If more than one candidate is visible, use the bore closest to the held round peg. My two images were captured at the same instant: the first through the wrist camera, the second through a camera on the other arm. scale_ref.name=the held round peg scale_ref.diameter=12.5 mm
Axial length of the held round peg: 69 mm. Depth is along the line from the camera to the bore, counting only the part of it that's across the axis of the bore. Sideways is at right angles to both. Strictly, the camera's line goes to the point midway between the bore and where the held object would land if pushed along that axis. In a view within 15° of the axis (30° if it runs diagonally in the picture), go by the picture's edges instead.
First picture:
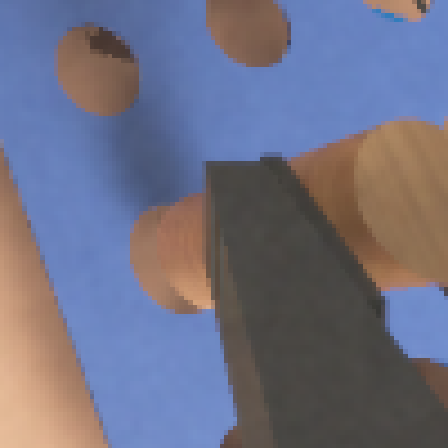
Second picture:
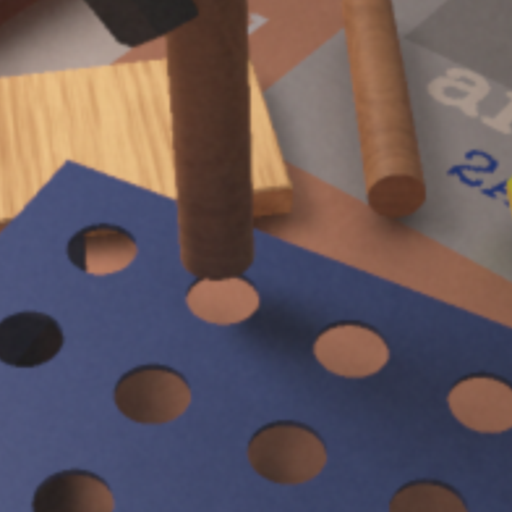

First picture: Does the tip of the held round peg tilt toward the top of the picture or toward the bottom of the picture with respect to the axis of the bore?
up
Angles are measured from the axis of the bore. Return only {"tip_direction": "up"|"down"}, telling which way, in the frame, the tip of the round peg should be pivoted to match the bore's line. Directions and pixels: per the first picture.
{"tip_direction": "down"}
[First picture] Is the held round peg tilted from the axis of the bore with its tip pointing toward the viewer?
no
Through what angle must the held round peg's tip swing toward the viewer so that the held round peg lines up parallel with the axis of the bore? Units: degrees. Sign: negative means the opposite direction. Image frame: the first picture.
+3
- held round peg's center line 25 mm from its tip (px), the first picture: (267, 236)
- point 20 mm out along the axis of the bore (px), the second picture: (224, 212)
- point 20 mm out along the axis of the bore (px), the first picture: (220, 232)
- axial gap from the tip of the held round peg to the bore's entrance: 10 mm
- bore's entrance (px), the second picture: (223, 296)
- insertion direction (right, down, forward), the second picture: [0.03, 0.69, 0.73]
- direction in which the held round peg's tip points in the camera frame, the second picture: [0.07, 0.73, 0.68]
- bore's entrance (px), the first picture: (176, 257)
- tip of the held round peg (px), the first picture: (205, 251)
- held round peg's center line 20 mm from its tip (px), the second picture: (213, 161)
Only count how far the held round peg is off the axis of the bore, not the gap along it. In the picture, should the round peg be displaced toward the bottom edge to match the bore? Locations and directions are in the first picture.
No
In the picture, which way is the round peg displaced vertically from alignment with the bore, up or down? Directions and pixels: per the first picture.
Down
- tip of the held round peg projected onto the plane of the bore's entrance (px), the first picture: (183, 263)
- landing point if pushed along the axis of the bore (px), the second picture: (216, 297)
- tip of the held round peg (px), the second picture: (217, 255)
